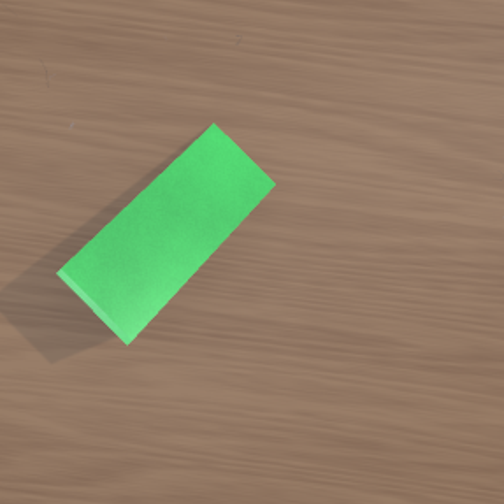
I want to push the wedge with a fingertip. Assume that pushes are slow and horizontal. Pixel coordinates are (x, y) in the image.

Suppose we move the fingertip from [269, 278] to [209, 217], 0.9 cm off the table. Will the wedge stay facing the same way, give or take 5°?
No.
